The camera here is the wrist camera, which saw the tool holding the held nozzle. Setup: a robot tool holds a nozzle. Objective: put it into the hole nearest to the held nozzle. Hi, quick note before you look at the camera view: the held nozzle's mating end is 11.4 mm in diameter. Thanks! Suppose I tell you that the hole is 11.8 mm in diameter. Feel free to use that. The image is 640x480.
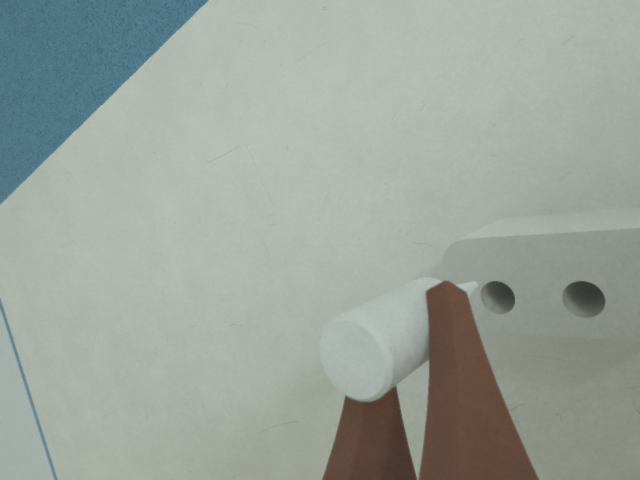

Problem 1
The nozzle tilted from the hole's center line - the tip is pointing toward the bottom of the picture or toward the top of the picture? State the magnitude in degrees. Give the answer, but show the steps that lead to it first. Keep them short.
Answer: Tip at (474, 284)
50 mm back along its center line: (401, 329)
If it were straight, that would be at (400, 339)
The difference has a component of 9.7 px toward the top of the picture
At about 3.65 px/mm, that's 9.7 / 3.65 = 2.7 mm
Its rear end leans asin(2.7 / 50) = 3° that way, so its tip points toward the bottom of the picture
Answer: 3° down
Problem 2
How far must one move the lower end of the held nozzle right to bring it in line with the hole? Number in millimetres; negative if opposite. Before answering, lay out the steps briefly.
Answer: Tip at (474, 284), hole at (497, 297)
Gap along the axis ≈ 8.8 mm
Pushed straight in, it lands at (483, 277)
Its miss has a component of 15.5 px left
Scale that way ≈ 2.97 px/mm
Offset = 15.5 / 2.97 = 5.2 mm
Answer: 5.2
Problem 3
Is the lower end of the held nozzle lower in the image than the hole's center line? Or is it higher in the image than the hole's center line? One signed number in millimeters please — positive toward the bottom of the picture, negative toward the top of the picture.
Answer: -6.0
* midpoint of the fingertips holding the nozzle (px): (406, 310)
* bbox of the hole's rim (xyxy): [480, 281, 515, 314]
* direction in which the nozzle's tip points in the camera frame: [0.62, -0.15, 0.77]
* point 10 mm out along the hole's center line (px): (487, 306)
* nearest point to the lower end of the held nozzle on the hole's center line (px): (488, 305)
